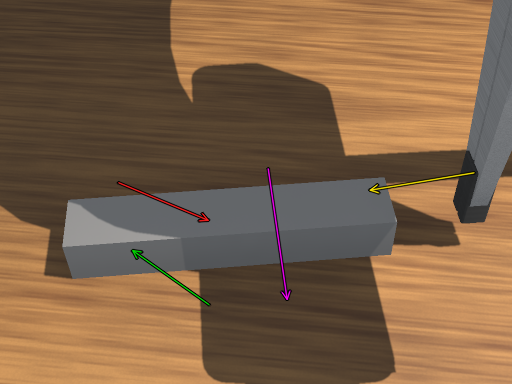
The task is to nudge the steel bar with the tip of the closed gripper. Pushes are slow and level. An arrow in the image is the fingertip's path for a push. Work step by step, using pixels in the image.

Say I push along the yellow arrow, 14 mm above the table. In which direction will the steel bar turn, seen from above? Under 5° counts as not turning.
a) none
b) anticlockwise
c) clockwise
Center of mass: (230, 227)
Path: (474, 172) to (370, 190)
Looking along the push, its line passes 4 mm right of the center of mass.
That leaves almost no lever to turn it.
Answer: a
